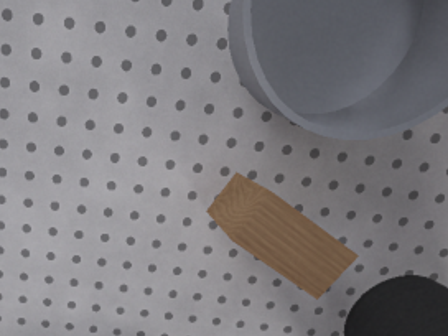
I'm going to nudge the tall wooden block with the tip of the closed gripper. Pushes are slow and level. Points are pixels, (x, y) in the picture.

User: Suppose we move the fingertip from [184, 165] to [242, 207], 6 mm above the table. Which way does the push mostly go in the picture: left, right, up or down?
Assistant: right

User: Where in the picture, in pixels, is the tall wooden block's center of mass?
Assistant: [273, 231]

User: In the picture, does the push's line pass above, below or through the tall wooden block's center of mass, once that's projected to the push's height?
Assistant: Through it

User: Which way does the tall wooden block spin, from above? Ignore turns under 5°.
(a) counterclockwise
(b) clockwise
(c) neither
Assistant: c
